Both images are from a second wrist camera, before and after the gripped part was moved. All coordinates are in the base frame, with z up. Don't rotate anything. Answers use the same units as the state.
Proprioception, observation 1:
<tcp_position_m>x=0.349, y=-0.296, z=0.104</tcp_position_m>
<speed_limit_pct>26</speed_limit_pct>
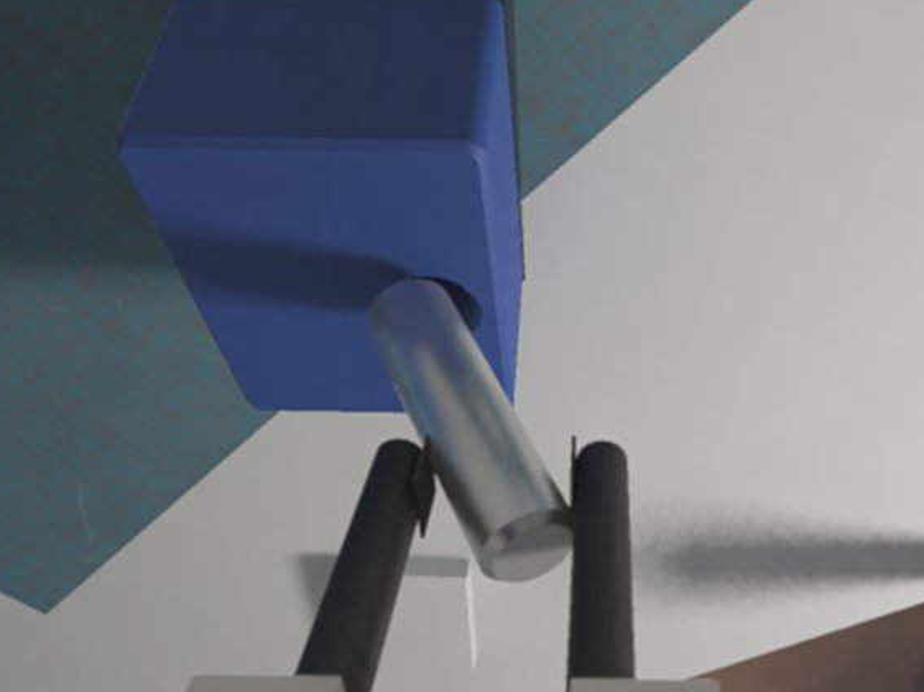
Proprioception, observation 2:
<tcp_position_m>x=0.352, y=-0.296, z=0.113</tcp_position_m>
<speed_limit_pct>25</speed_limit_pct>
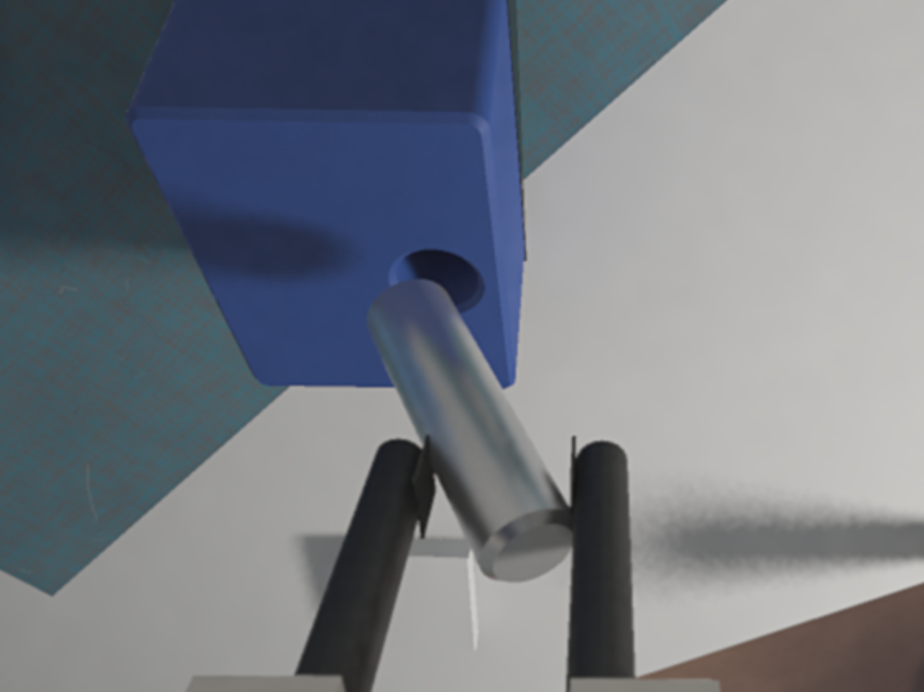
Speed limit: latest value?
25%

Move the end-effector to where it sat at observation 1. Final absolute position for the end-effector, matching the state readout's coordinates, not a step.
x=0.349, y=-0.296, z=0.104
